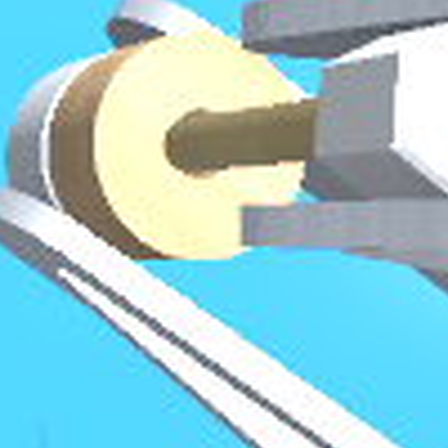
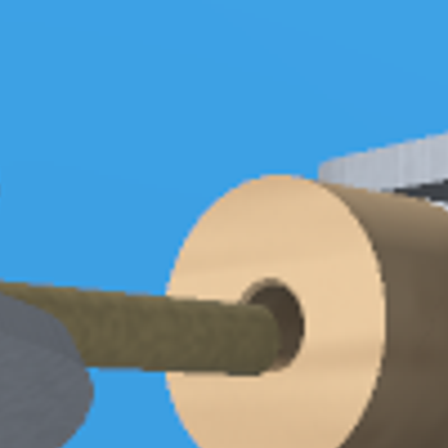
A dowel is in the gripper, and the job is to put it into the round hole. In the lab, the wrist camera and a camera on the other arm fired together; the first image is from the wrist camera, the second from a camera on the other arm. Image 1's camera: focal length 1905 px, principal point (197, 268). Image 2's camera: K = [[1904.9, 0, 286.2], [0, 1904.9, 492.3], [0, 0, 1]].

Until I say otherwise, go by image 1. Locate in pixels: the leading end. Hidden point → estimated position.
(188, 145)
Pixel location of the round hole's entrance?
(201, 146)
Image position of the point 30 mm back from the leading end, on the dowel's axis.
(372, 122)
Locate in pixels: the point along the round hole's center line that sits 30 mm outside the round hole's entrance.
(387, 120)
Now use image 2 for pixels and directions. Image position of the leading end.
(253, 340)
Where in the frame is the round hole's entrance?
(267, 328)
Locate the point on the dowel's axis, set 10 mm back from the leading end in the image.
(128, 331)
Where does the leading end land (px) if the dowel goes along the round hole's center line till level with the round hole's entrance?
(255, 340)
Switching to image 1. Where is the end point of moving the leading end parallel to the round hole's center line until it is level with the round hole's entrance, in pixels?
(187, 145)
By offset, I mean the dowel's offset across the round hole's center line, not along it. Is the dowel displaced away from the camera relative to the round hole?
No
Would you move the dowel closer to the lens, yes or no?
No
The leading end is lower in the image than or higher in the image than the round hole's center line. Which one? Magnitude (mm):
0 mm
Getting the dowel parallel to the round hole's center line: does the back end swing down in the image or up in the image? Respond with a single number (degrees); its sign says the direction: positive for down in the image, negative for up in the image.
-0.4
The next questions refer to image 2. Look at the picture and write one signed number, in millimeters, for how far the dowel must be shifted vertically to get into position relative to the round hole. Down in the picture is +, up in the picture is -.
-1 mm
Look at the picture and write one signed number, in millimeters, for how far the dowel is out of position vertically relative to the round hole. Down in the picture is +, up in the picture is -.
+1 mm
